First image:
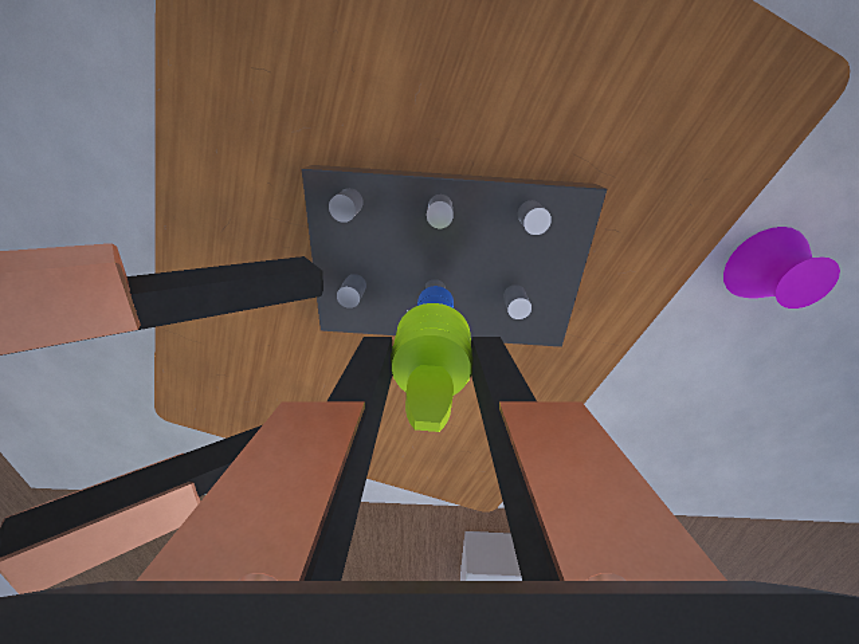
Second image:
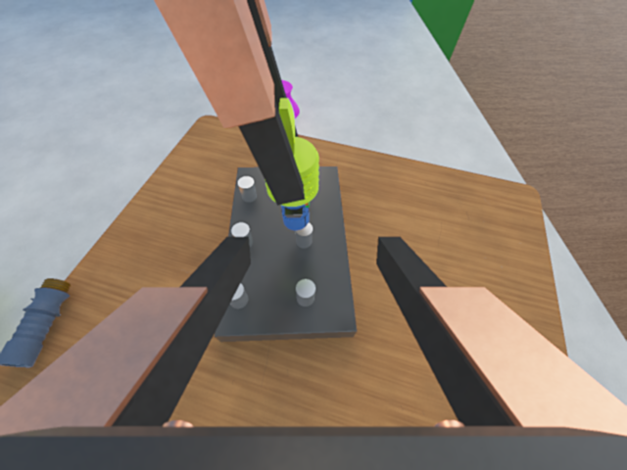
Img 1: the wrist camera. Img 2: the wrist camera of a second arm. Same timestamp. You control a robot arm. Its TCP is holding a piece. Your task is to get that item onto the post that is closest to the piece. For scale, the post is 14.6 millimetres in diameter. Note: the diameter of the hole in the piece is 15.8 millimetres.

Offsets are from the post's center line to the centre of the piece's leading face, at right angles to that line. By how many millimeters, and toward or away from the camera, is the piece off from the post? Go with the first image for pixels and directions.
6.2 mm toward the camera.

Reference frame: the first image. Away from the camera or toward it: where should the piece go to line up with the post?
Away from it

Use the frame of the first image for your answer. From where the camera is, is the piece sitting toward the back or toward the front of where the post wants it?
front

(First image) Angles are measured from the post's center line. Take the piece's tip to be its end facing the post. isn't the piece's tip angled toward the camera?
no

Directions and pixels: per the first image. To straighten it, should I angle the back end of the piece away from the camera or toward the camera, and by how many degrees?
Away from the camera, 2 degrees

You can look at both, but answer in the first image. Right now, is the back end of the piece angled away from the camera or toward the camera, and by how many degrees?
Toward the camera, 2 degrees
